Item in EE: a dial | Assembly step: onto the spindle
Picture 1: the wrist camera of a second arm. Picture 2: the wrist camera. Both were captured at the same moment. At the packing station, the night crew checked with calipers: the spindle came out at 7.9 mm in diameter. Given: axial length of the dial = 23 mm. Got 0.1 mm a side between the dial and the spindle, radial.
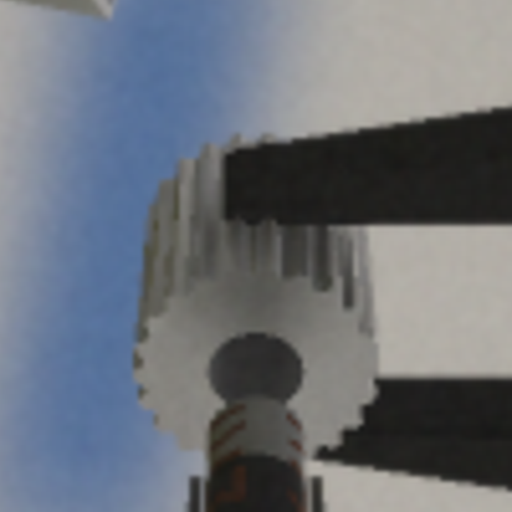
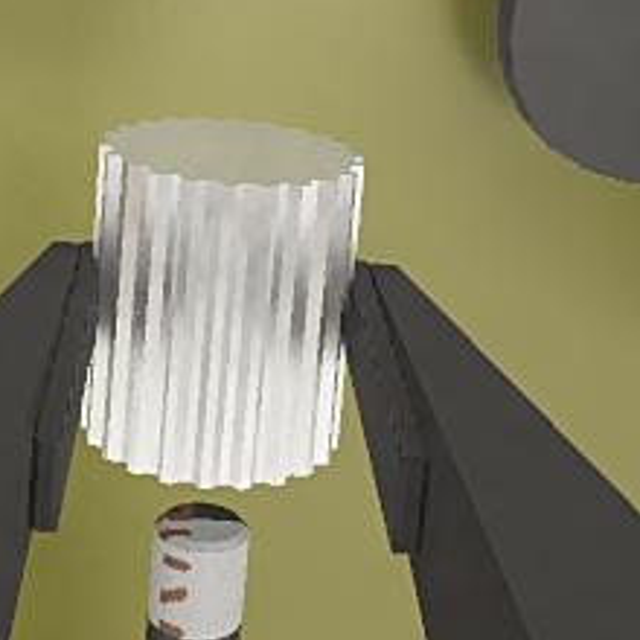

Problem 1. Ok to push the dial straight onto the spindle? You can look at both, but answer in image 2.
Yes. It's lined up and straight, so guide it straight on.
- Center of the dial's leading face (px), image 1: [255, 373]
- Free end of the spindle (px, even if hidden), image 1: [256, 431]
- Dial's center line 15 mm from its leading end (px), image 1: [256, 279]
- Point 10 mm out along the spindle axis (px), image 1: [256, 362]
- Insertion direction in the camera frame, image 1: [0.00, 0.58, -0.81]
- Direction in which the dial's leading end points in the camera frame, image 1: [0.00, 0.59, -0.81]
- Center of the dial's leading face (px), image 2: [209, 427]
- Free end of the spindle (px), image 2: [202, 522]
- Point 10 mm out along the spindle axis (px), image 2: [213, 407]
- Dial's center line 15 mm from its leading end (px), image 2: [224, 251]
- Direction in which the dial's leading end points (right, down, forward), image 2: [-0.08, 0.99, 0.15]
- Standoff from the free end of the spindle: 8.2 mm
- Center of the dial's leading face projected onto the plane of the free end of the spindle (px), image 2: [201, 521]
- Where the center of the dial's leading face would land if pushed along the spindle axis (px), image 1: [255, 430]
